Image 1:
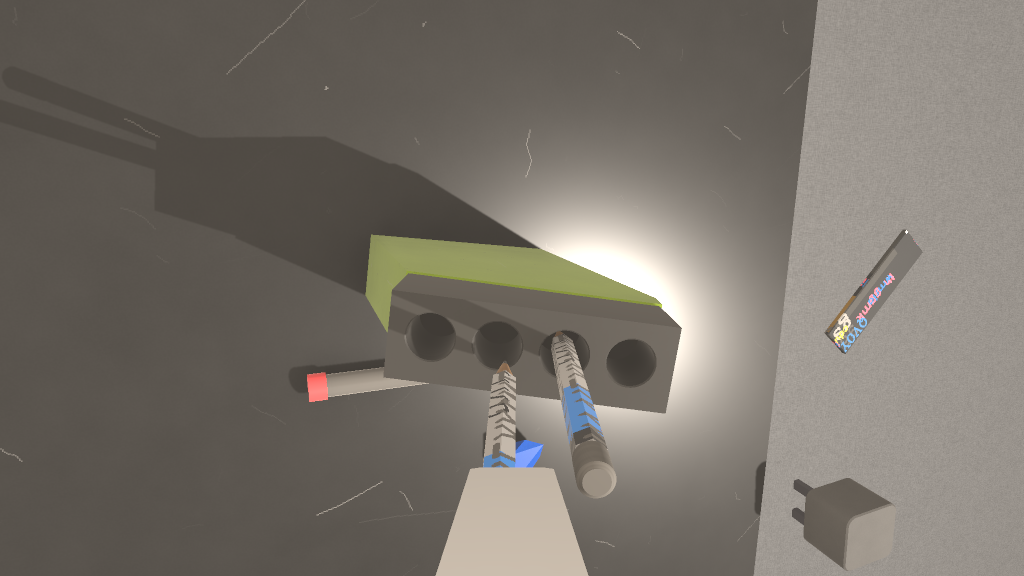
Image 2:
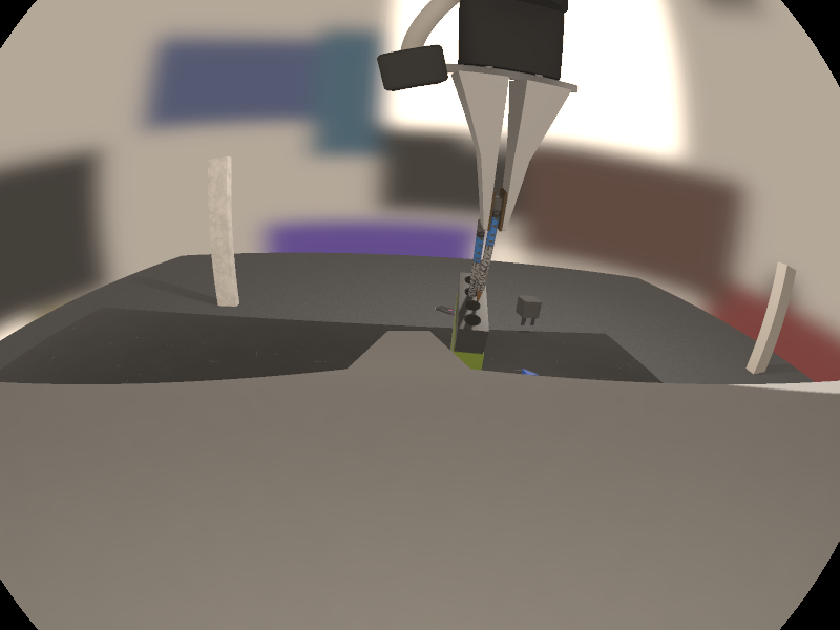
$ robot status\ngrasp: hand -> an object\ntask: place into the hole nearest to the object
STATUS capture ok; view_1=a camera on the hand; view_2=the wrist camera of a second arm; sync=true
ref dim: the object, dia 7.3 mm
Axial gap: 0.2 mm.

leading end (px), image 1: [504, 361]
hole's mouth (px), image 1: [497, 345]
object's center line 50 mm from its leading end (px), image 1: [500, 437]
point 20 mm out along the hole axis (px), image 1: [495, 366]
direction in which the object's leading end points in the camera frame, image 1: [0.01, -0.23, 0.97]
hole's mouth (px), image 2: [472, 305]
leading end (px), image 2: [477, 303]
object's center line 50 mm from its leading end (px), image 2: [486, 258]
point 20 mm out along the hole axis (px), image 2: [475, 288]
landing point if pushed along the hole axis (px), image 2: [477, 303]
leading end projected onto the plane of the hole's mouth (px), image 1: [504, 361]

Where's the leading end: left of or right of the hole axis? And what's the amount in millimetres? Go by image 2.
right, 4 mm

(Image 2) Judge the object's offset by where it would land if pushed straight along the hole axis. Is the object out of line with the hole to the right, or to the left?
right

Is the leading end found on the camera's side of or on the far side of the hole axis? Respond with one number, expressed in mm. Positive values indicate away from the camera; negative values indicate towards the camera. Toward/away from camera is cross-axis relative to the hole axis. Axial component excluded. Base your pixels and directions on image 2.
3

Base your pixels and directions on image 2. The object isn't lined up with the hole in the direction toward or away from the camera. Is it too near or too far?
Too far

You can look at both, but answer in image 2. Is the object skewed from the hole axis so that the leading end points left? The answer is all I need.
yes

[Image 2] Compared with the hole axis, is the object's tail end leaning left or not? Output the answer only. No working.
no
